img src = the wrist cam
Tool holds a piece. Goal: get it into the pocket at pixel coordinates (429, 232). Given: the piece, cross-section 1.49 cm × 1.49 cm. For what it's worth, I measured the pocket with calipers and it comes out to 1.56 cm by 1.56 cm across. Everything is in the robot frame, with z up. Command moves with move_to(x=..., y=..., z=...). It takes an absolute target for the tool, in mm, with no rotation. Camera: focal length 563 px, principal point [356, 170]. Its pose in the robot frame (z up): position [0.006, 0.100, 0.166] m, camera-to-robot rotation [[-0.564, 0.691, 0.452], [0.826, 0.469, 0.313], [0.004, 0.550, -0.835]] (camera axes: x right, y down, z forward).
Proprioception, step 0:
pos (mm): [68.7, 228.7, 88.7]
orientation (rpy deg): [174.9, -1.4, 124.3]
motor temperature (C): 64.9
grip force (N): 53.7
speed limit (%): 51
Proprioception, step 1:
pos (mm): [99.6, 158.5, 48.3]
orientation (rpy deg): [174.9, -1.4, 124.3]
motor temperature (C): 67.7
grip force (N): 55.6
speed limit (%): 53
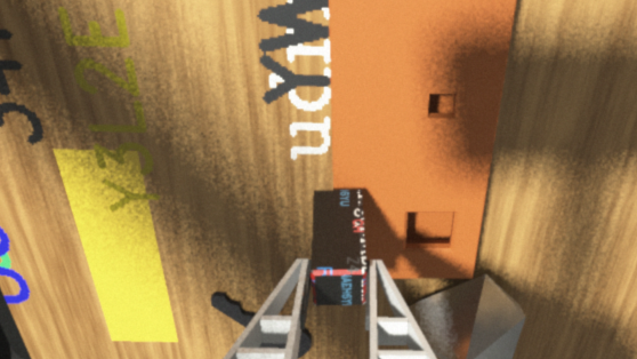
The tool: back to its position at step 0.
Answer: move_to(x=68.7, y=228.7, z=88.7)
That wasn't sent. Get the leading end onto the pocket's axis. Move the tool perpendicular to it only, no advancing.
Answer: move_to(x=93.7, y=191.7, z=48.3)
